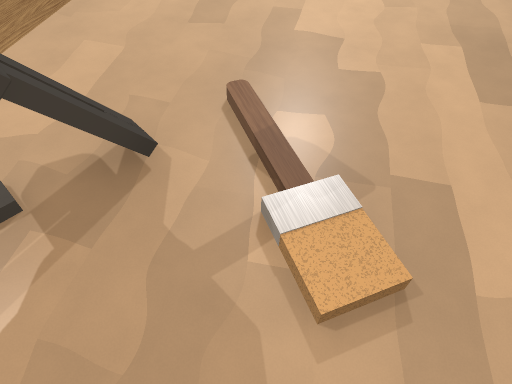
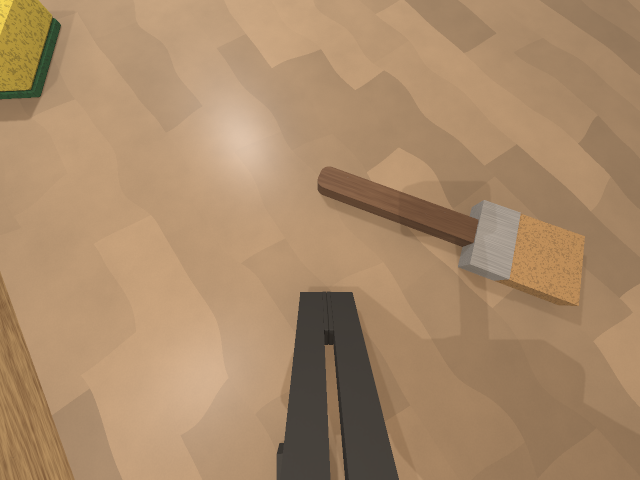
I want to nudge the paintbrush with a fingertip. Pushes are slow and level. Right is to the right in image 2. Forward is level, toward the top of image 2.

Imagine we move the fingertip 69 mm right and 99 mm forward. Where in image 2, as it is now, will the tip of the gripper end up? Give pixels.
(414, 163)

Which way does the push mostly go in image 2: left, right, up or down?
up

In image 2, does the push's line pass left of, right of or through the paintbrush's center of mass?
Left of it

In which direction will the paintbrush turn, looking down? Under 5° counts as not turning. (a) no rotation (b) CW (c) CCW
b
